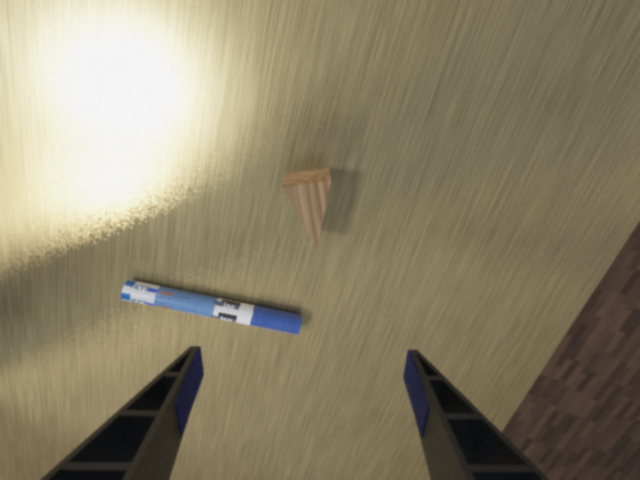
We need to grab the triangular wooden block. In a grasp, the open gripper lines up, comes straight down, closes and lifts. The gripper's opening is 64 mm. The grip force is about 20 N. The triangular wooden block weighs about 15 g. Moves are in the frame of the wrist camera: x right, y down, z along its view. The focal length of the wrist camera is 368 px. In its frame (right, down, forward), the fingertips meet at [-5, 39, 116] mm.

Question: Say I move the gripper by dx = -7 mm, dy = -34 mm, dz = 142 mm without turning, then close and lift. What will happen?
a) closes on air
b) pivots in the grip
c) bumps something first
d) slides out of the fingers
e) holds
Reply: e

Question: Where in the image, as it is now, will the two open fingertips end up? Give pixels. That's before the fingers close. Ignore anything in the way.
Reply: [257, 245] and [348, 247]
